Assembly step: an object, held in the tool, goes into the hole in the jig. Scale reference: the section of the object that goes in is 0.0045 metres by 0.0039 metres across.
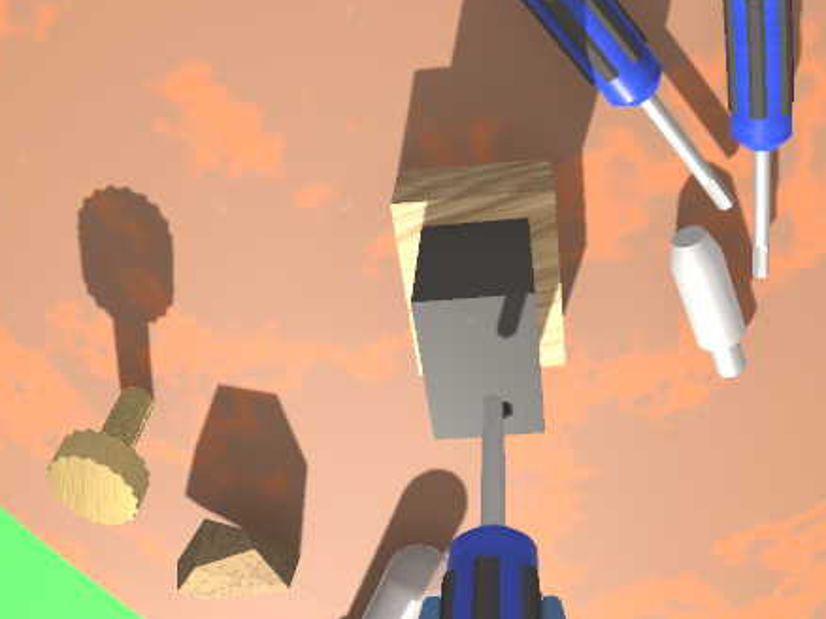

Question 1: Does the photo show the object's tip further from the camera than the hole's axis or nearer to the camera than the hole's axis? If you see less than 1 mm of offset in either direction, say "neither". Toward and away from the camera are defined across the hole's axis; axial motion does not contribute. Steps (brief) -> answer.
Tip at (493, 400), hole at (501, 409)
Gap along the axis ≈ 7.9 mm
Pushed straight in, it lands at (493, 376)
Its miss has a component of 33.2 px nearer to the camera
Scale that way ≈ 3.46 px/mm
Offset = 33.2 / 3.46 = 9.6 mm
Answer: nearer
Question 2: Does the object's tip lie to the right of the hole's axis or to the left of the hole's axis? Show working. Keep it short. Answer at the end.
Tip at (493, 400), hole at (501, 409)
Gap along the axis ≈ 7.9 mm
Pushed straight in, it lands at (493, 376)
Its miss has a component of 7.8 px to the left
Scale that way ≈ 4.59 px/mm
Offset = 7.8 / 4.59 = 1.7 mm
Answer: left
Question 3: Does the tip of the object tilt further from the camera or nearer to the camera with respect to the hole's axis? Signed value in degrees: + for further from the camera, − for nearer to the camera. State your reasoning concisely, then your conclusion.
If it were straight, the object would be seen about 41° from end-on
It's seen about 41° from end-on
Its back end leans 41 - 41 = 0°
Answer: 0
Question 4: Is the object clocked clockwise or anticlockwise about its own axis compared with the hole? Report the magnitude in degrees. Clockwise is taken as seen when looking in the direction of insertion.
Hard to tell from this view: somewhere between 31 degrees clockwise and 1 degree clockwise. I'd look again from closer, or from another side.
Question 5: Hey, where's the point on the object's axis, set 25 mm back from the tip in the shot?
(493, 487)
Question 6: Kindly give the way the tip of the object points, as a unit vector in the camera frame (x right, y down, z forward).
[0.04, -0.41, 0.91]
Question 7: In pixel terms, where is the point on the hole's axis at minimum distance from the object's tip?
(501, 433)
